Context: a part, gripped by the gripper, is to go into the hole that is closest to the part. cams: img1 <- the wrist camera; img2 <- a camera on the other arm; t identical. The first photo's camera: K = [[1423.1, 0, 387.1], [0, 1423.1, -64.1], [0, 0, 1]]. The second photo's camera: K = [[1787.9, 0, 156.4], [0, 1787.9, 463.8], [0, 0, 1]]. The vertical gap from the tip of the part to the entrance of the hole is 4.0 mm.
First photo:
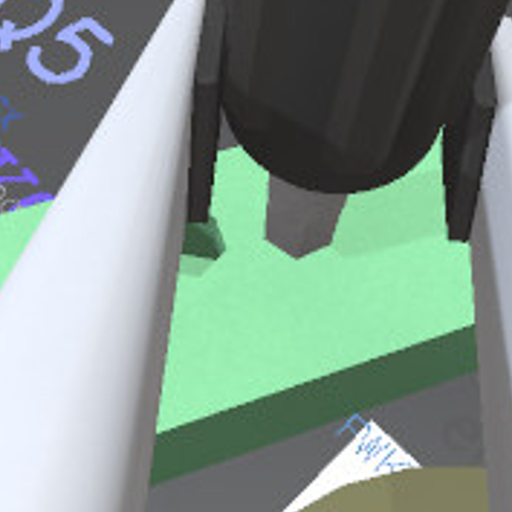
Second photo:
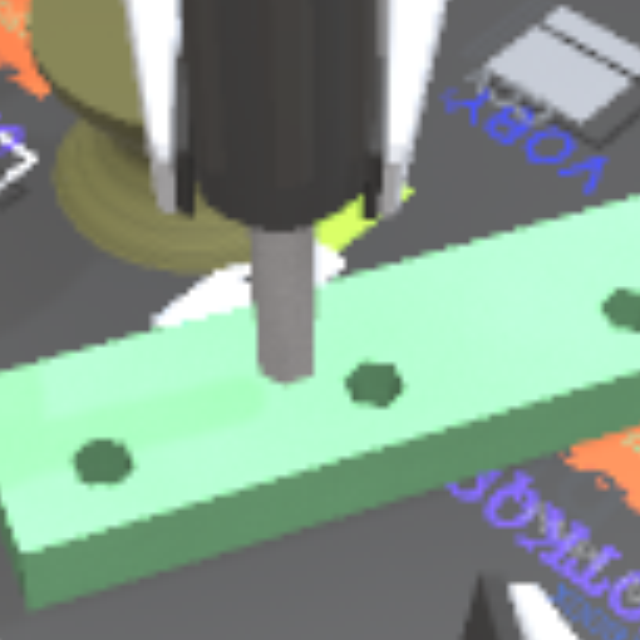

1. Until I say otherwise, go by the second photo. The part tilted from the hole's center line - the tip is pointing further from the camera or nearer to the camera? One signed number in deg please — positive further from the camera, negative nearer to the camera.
-7
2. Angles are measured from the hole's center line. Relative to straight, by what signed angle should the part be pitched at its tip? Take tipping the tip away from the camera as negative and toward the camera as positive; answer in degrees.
-7°
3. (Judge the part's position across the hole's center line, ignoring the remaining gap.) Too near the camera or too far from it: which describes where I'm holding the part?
Too near the camera.
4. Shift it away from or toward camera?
Away
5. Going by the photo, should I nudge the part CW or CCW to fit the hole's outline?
Nudge it 23° CCW.
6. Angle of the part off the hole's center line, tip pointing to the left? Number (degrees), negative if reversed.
-4
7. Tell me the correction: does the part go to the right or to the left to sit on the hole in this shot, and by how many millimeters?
To the right, 12 millimeters
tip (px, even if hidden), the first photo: [298, 225]
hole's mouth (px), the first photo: [187, 243]
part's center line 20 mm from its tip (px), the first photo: [318, 149]
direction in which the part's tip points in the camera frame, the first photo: [-0.15, 0.55, 0.82]
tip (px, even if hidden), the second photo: [287, 367]
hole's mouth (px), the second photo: [374, 384]
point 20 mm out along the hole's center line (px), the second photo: [386, 288]
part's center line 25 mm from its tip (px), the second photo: [282, 226]
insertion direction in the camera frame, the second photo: [0.02, 0.60, 0.80]
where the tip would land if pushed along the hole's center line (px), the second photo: [285, 385]
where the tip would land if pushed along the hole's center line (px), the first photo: [296, 242]
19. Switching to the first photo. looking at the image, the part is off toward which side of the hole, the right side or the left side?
the right side
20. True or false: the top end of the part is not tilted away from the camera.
True
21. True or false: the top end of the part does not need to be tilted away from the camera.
False
